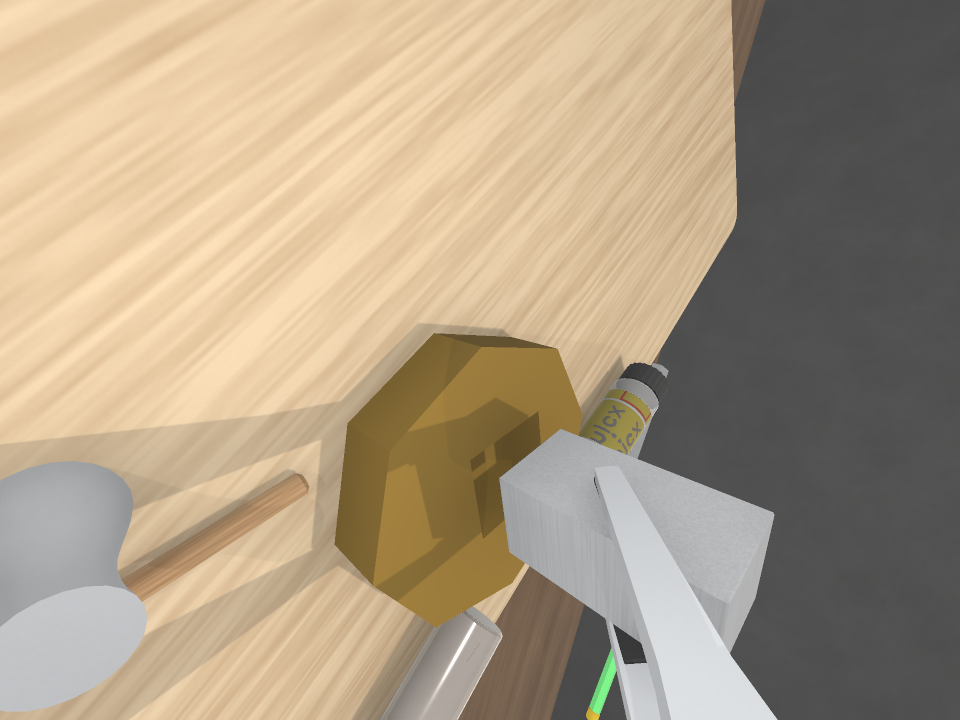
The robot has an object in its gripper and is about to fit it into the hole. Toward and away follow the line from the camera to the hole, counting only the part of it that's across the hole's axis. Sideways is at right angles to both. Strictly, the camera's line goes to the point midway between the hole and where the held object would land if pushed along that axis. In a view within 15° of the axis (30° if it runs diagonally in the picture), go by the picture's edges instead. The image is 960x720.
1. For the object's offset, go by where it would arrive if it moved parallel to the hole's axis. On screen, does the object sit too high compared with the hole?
No
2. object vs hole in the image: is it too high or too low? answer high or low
low
